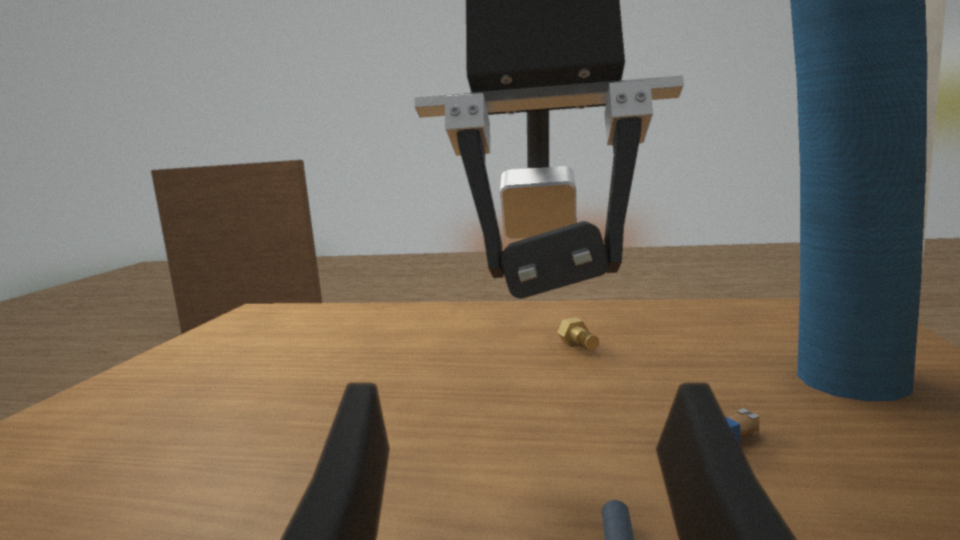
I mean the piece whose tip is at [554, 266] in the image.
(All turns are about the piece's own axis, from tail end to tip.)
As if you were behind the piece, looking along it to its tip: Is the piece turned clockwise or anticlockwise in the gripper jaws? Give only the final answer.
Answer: clockwise

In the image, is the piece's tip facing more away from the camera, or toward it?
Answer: toward

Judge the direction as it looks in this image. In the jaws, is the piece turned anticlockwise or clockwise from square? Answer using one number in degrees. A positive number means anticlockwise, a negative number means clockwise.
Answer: 14
